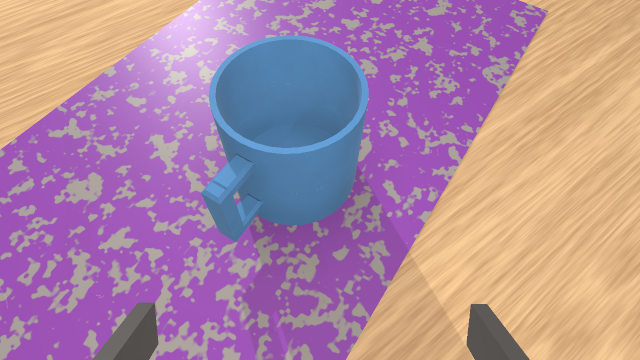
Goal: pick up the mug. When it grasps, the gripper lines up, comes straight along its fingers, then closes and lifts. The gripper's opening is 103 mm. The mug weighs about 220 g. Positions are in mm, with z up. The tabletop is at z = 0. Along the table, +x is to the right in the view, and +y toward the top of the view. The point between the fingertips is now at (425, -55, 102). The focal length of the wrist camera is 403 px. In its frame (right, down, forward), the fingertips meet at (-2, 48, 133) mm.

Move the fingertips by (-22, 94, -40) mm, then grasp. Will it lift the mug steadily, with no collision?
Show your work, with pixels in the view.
Open fingertips: (177, 155) and (370, 157)
Their height above the table: 62 mm
Way in: clear.
The fingers overlap it by 22 mm from their tips.
Width at the pads: 71 mm
Once gripped, the pads press on it head-on.
Weight: about 220 g
Center of mass: (287, 148)
The pads can hold that.
Answer: Yes
